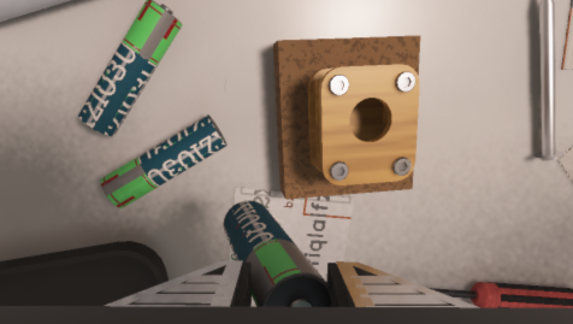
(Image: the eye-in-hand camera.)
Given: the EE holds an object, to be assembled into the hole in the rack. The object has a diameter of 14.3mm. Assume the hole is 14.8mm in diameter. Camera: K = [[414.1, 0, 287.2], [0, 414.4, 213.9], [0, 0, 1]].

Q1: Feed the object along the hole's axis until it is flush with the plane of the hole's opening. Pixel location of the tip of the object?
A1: (244, 204)
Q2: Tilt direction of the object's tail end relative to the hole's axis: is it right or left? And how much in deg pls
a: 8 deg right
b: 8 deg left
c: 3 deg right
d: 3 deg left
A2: a
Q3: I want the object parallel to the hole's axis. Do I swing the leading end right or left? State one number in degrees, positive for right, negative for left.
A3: 8
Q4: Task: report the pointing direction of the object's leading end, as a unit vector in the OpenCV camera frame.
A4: [-0.28, -0.30, 0.91]
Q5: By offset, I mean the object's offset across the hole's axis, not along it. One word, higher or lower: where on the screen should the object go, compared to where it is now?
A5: higher
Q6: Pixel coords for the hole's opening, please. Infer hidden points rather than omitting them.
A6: (370, 120)
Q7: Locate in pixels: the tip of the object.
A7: (247, 223)
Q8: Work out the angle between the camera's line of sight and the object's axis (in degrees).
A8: 22 deg
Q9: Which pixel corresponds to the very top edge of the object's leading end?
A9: (246, 200)
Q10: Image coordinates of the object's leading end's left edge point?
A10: (223, 225)
